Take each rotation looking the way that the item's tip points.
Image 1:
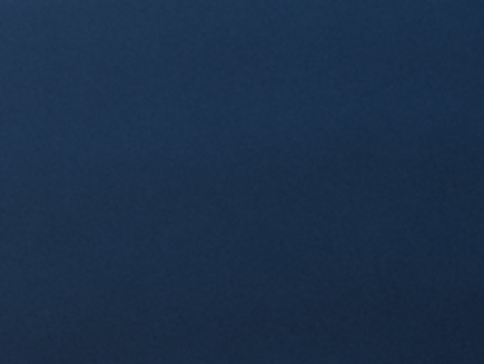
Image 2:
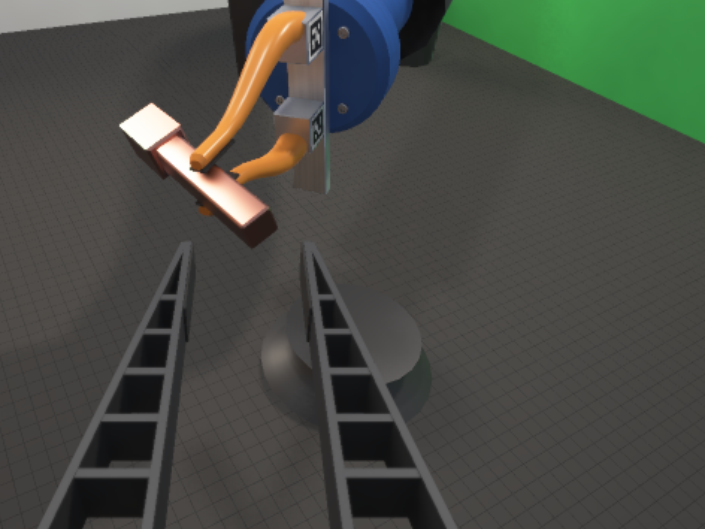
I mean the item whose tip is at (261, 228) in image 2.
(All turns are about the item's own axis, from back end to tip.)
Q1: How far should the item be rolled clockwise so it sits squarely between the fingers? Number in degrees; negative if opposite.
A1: -15.3
